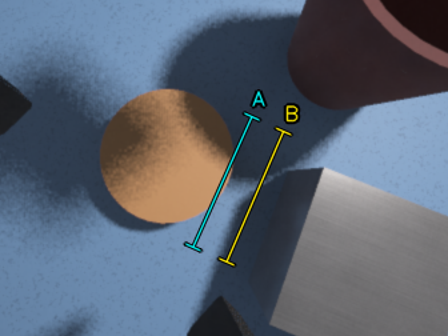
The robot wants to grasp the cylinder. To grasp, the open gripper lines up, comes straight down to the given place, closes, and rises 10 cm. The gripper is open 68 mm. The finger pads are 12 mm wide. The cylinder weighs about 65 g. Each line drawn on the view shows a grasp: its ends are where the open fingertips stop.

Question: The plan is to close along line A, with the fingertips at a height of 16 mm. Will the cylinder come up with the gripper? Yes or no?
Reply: No
